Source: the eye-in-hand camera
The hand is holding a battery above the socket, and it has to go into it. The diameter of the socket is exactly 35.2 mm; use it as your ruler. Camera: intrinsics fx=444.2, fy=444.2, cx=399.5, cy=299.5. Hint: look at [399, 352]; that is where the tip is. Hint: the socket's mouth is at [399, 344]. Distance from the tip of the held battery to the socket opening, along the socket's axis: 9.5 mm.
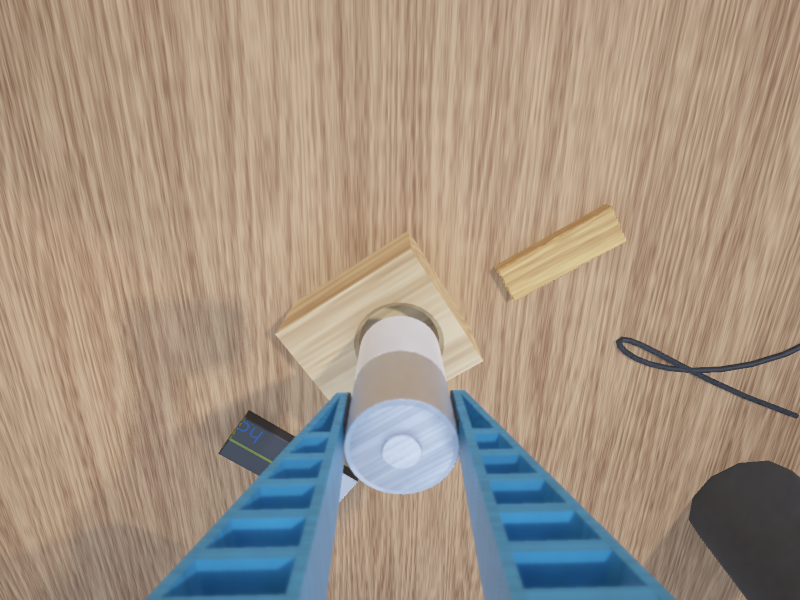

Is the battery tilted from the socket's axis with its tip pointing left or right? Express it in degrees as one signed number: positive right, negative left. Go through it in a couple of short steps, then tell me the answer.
Tip at [399, 352]
50 mm back along its center line: [401, 426]
If it were straight, that would be at [401, 426]
The difference has a component of 0.0 px right
At about 3.25 px/mm, that's 0.0 / 3.25 = 0.0 mm
Its rear end leans asin(0.0 / 50) = 0° that way
Answer: 0
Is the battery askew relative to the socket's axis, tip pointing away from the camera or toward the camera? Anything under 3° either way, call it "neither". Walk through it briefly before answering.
If it were straight, the battery would be seen about 27° from end-on
It's seen about 27° from end-on
Its rear end leans 27 - 27 = 0°
Answer: neither
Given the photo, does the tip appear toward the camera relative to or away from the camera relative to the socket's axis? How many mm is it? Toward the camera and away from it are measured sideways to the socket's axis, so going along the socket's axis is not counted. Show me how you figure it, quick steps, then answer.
Tip at [399, 352], socket at [399, 344]
Gap along the axis ≈ 9.5 mm
Pushed straight in, it lands at [399, 342]
Its miss has a component of 2.3 px toward the camera
Scale that way ≈ 2.08 px/mm
Offset = 2.3 / 2.08 = 1.1 mm
Answer: Toward, 1.1 mm
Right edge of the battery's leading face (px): [439, 351]
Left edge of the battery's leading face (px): [359, 353]
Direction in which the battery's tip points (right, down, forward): [-0.01, -0.34, 0.94]
